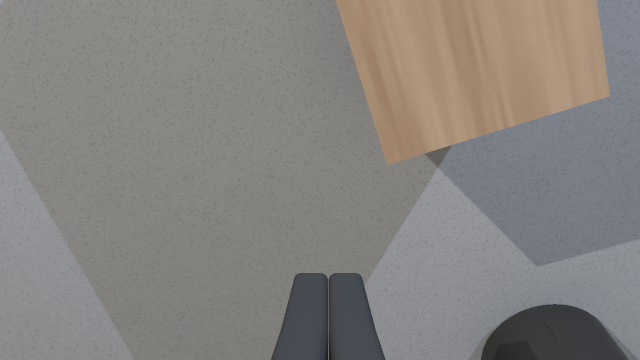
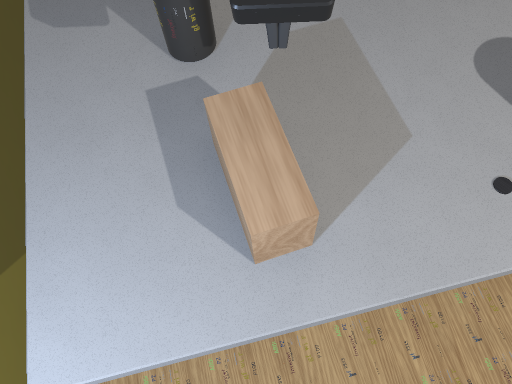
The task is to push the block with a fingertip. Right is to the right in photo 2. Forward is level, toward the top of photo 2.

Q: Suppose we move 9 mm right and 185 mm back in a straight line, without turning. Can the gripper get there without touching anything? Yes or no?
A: Yes
